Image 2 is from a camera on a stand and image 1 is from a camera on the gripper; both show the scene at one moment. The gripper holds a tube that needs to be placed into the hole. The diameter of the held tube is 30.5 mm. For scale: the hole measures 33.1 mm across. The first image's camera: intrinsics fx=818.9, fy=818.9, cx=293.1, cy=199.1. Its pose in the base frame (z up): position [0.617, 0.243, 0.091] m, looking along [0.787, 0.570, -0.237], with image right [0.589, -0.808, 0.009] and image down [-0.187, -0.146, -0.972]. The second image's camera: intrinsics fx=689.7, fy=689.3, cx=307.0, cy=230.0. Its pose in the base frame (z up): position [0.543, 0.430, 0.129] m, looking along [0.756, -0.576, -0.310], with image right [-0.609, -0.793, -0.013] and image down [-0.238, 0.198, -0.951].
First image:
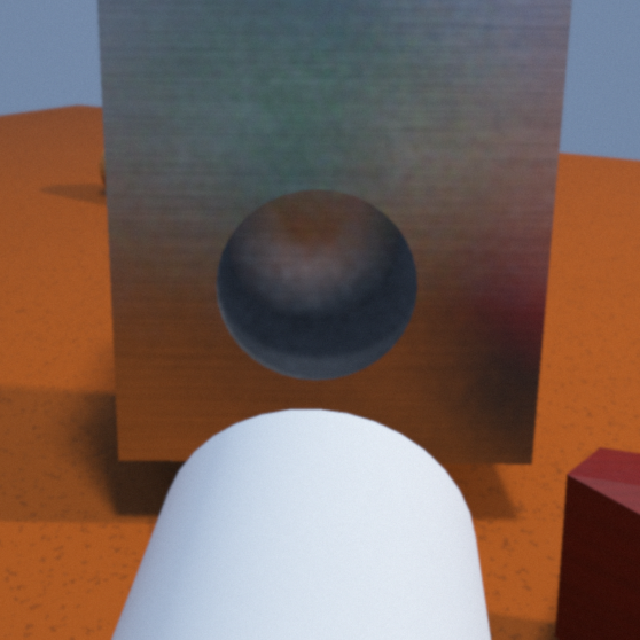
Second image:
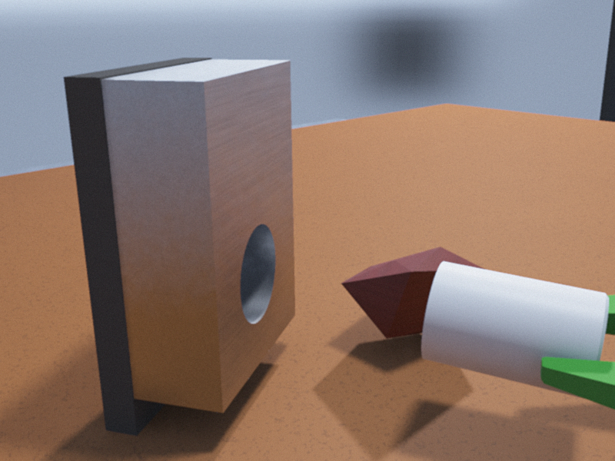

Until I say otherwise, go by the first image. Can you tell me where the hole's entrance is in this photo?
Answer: (316, 287)
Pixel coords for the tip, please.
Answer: (315, 546)
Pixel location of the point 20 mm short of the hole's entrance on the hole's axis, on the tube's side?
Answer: (319, 336)
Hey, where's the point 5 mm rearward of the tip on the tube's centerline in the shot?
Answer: (311, 585)
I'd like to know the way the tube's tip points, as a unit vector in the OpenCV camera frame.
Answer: [0.11, -0.31, 0.95]
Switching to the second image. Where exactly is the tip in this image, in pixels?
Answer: (434, 310)
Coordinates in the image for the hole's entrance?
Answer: (259, 273)
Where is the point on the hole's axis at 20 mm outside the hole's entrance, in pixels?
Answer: (317, 279)
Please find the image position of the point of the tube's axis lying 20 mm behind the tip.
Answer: (500, 324)
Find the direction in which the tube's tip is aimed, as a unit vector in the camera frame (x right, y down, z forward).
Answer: [-0.92, -0.18, 0.34]
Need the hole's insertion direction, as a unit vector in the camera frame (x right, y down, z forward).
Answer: [-0.96, -0.08, 0.28]
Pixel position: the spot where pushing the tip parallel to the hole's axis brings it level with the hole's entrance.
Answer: (258, 291)
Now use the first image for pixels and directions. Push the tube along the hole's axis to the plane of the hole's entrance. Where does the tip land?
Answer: (308, 320)
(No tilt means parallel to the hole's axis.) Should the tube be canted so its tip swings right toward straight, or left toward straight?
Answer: Left
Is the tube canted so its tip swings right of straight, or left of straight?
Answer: Right
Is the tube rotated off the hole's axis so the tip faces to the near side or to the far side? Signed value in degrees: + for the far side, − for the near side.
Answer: -4
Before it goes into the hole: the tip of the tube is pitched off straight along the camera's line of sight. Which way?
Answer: Toward the lens
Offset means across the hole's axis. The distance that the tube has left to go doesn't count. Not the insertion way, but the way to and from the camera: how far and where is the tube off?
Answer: 5.6 mm too far from the camera
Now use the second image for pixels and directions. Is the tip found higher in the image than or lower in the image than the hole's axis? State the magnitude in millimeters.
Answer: 5.8 mm lower
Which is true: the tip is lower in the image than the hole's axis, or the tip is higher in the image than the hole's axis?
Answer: lower
